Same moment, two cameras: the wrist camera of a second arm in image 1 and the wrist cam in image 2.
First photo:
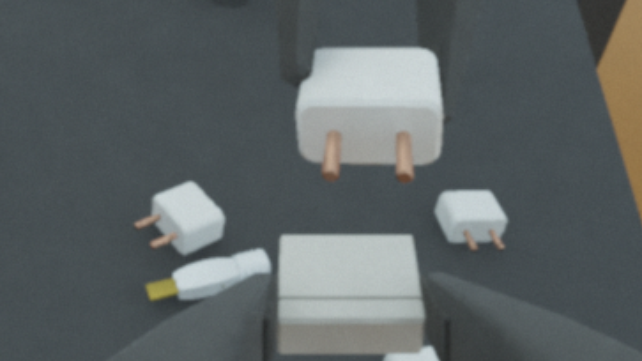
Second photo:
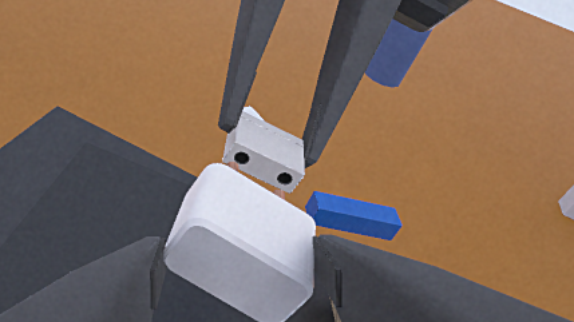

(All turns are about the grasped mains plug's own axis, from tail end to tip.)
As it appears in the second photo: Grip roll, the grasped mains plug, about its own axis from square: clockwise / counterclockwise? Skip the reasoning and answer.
clockwise
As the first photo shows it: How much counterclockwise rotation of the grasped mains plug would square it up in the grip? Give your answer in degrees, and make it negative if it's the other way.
-30
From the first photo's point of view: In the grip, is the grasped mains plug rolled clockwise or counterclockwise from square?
counterclockwise
